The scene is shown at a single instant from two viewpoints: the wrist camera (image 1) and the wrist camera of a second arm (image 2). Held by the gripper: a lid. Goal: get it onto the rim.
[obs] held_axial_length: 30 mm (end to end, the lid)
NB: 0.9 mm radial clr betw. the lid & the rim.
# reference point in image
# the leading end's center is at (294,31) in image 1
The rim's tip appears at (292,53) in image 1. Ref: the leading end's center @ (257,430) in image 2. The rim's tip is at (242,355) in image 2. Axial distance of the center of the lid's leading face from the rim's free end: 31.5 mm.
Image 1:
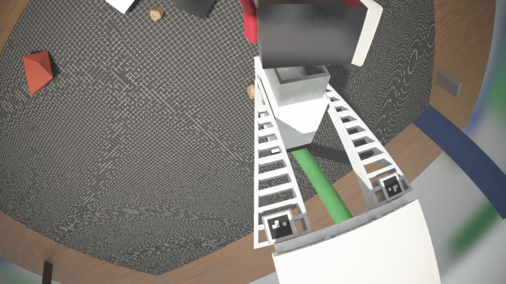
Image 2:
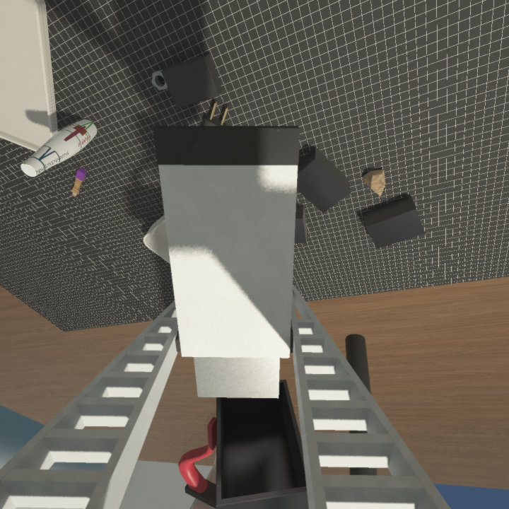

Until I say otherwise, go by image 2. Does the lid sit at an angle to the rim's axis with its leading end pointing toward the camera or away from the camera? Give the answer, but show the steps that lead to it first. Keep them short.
Leading end at (257,430)
30 mm back along its center line: (258,466)
If it were straight, that would be at (258,470)
The difference has a component of 3.3 px away from the camera
At about 1.91 px/mm, that's 3.3 / 1.91 = 1.7 mm
Its back end leans asin(1.7 / 30) = 3° that way, so its leading end points toward the camera
So: Toward
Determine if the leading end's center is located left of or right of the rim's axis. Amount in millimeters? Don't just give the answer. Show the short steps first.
Leading end at (257,430), rim at (242,355)
Gap along the axis ≈ 31.5 mm
Pushed straight on, it lands at (257,381)
Its miss has a component of 14.1 px right
Scale that way ≈ 2.06 px/mm
Offset = 14.1 / 2.06 = 6.8 mm
So: Right, 6.8 mm
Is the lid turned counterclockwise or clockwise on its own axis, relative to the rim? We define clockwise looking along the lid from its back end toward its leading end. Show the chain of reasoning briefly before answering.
Across its leading end, its midline runs from (216,435) to (297,425)
Matched to the rim, that would run from (216,429) to (298,431)
So it's rolled about 9° clockwise
So: Clockwise
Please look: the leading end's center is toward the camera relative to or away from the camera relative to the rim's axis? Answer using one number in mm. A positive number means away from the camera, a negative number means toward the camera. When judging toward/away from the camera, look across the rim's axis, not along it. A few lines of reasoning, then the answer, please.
Image 2: leading end at (257,430), rim at (242,355)
Image 1: leading end at (294,31), rim at (292,53)
Let g be the gap along the axis, d the offset away from image 2's camera, and s the offset to the right in image 2
s ≈ 6.9 mm
In image 2 it looks 35.7 mm out along the axis: 0.76 g - 0.65 d + 0.02 s = 35.7
In image 1 it looks 12.0 mm out along the axis: 0.77 g + 0.6 d - 0.23 s = 12.0
Solving: g = 31.5 mm, d = -17.8 mm
So: -17.8
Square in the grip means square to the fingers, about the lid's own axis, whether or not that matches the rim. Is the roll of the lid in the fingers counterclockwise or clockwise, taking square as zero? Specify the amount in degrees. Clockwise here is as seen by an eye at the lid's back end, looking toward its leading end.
Clockwise, 30°
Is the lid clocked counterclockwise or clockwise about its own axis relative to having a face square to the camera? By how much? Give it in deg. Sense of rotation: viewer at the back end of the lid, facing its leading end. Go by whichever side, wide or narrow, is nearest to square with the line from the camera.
Clockwise, 6°
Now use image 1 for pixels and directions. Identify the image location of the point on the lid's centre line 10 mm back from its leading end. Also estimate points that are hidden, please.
(295,15)
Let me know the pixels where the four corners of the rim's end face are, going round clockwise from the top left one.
(258,35), (300,29), (330,75), (280,84)
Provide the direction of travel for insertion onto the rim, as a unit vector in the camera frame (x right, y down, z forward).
[0.05, 0.43, 0.90]
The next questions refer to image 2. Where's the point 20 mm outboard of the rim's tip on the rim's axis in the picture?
(243,385)
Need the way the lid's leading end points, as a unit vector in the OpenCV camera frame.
[0.00, -0.91, -0.42]
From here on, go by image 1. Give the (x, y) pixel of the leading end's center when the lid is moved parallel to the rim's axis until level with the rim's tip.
(289,71)
